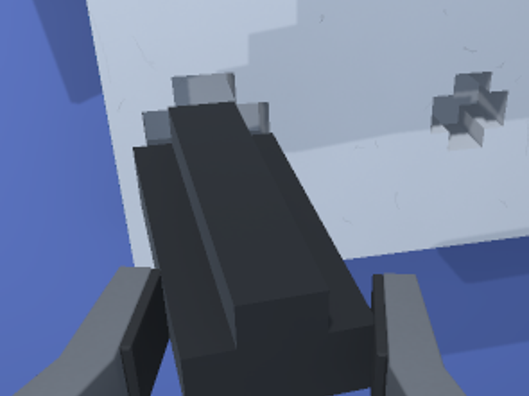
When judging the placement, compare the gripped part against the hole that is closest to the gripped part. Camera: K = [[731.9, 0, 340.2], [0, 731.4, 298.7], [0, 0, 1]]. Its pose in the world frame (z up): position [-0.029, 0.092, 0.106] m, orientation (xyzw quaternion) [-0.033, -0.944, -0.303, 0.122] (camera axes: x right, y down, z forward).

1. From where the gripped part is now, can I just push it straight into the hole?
No. Tilt the gripped part's back end 3 degrees left and 4 degrees towards the camera, pivoting on its tip. Shift the gripped part 2.2 mm right and 4.2 mm away from the camera. Then push it straight in.
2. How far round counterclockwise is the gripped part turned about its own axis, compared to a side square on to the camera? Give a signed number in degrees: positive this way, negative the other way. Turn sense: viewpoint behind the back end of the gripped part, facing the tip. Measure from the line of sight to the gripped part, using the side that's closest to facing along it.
-14
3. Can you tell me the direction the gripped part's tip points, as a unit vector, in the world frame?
[0.06, -0.06, -1.00]
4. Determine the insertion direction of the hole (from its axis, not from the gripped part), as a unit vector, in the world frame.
[0.00, 0.00, -1.00]
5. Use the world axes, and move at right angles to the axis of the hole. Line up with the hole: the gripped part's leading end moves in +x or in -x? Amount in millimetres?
2.8 mm -x
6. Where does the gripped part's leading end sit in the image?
(206, 168)
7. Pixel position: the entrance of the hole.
(209, 135)
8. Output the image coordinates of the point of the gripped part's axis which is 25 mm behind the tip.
(233, 239)
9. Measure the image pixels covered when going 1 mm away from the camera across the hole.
4.3
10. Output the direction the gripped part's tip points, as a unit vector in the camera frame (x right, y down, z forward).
[-0.31, -0.60, 0.73]
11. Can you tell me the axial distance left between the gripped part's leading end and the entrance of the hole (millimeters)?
24.9
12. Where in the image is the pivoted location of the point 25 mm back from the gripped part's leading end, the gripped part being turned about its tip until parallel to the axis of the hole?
(223, 233)
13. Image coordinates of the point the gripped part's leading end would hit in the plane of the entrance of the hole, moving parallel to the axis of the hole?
(194, 119)
